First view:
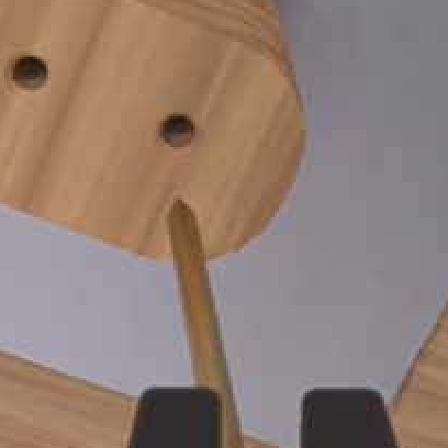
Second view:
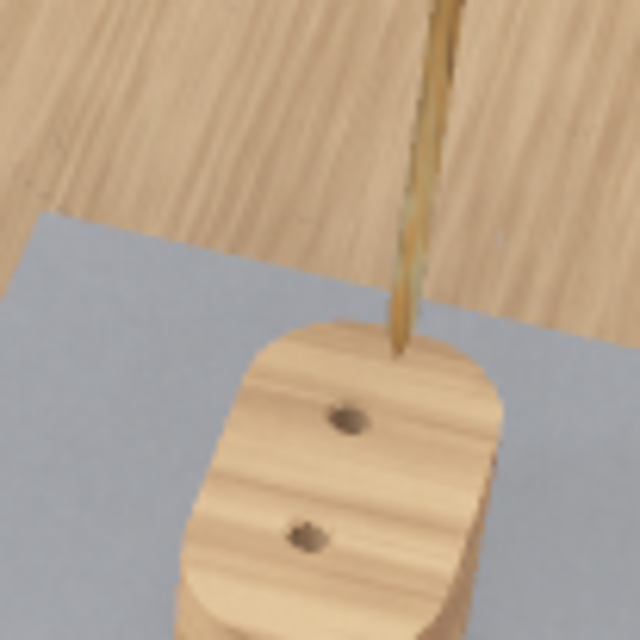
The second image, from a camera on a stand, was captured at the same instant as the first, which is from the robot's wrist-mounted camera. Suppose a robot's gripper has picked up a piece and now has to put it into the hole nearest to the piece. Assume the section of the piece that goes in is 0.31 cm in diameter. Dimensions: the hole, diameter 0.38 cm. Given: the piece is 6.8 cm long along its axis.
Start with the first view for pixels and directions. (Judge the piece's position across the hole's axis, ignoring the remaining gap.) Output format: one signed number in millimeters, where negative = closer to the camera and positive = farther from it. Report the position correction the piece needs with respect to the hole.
-4
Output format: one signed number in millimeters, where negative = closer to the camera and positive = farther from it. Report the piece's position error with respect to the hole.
4
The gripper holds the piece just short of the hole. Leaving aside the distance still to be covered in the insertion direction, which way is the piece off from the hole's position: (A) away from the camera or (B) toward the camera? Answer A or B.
A
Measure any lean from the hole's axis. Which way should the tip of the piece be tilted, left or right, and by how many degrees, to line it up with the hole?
Right, 4 degrees
